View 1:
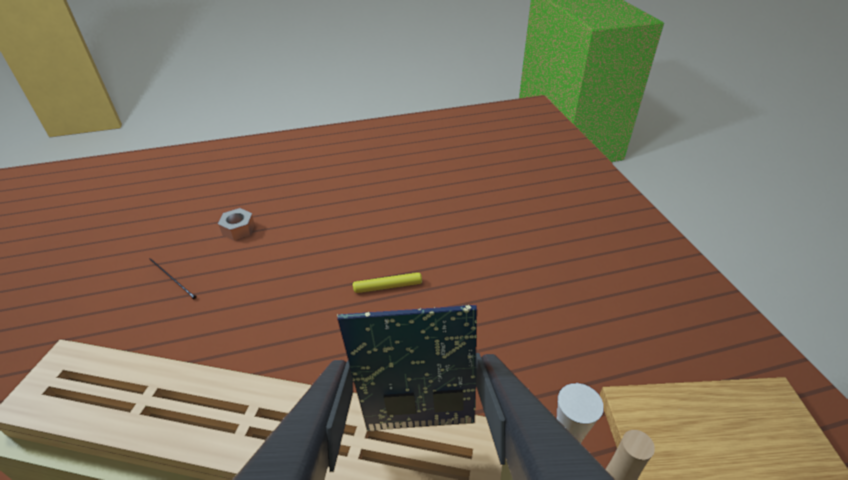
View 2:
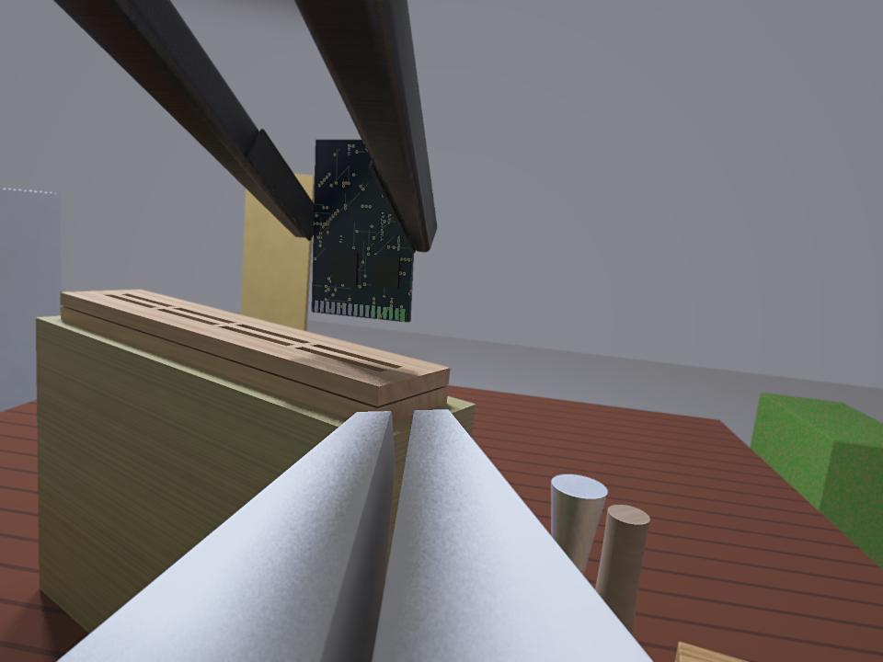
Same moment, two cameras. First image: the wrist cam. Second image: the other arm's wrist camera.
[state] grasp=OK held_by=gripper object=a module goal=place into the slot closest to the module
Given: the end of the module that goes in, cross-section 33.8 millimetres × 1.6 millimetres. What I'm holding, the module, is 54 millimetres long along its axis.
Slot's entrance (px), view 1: (418, 443)
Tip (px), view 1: (420, 425)
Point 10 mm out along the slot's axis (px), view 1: (417, 428)
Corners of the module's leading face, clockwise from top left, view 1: (366, 426), (474, 419), (475, 423), (366, 431)
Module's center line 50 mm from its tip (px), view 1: (408, 321)
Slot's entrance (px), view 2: (354, 355)
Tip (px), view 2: (359, 317)
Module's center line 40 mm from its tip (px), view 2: (364, 186)
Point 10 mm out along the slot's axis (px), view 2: (357, 324)
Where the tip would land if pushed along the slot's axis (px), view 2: (356, 356)
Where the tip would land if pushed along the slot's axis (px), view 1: (421, 444)
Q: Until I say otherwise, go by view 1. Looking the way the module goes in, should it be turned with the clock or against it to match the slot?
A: With it
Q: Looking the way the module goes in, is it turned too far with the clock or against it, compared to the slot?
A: Against it
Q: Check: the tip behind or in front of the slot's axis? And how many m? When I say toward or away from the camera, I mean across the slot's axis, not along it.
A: In front, 0.001 m
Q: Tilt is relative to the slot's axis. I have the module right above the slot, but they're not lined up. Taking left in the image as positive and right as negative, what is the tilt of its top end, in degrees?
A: 3°
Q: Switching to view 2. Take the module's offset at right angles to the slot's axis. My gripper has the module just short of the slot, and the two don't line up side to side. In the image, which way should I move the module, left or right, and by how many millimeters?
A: Left, 1 mm
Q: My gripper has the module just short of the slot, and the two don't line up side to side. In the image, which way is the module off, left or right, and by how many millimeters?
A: Right, 1 mm
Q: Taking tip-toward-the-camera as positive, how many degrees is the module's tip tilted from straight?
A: 2 degrees
